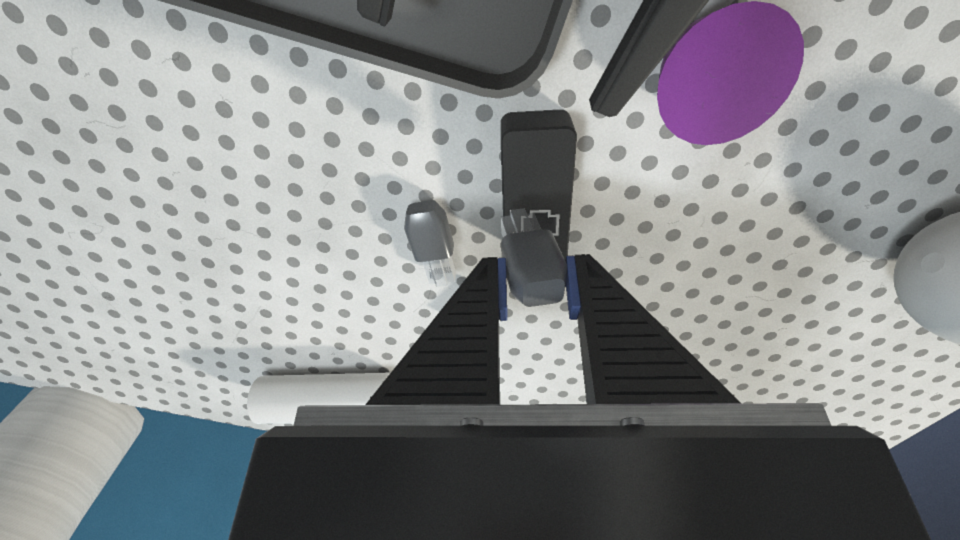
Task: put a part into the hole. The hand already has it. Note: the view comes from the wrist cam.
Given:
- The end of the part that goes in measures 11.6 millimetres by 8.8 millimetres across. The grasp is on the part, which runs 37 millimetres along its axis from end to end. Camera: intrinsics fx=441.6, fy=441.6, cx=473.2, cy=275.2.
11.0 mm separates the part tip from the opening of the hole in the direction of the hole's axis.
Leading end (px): (517, 222)
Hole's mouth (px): (539, 225)
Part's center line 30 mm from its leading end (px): (537, 276)
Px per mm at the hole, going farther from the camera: 2.2
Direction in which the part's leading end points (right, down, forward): [-0.12, -0.63, 0.77]
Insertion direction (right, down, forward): [0.04, -0.63, 0.77]
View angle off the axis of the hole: 33.1°
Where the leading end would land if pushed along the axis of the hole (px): (516, 206)
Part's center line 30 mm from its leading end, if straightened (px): (520, 276)
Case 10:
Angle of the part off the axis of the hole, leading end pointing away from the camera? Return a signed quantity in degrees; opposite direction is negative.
-1.7
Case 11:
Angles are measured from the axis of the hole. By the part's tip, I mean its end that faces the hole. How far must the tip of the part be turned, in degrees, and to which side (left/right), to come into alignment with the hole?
9.4 degrees, right
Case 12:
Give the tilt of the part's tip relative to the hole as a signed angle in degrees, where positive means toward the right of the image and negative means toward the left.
-9.4°
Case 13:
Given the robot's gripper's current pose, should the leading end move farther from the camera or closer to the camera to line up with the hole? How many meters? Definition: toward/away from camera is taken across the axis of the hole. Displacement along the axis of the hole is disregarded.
Farther, 0.010 m
